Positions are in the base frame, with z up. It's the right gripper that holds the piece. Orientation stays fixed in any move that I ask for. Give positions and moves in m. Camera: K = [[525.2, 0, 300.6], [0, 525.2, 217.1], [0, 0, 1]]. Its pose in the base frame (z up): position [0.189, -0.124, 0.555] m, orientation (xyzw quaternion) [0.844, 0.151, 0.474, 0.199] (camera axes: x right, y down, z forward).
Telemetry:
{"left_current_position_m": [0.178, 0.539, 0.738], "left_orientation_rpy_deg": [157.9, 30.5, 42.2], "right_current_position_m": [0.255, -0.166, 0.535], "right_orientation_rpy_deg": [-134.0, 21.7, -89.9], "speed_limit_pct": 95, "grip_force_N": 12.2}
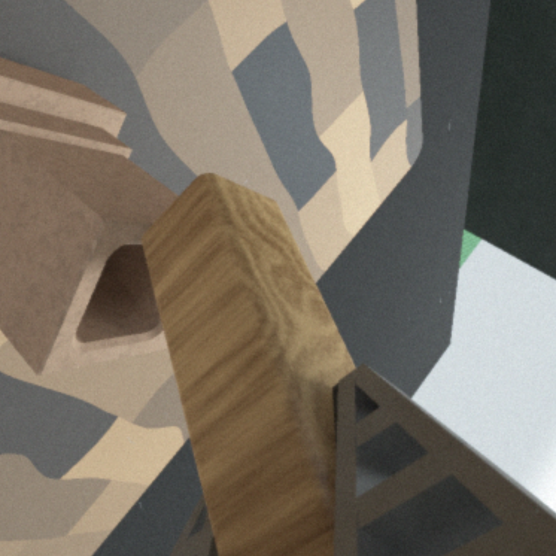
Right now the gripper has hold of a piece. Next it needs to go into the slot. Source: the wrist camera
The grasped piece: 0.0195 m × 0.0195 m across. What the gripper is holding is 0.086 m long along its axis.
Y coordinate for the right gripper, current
-0.166
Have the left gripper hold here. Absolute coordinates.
[0.178, 0.539, 0.738]
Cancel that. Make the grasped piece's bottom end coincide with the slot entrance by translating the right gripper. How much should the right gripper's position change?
[-0.001, -0.021, -0.007]
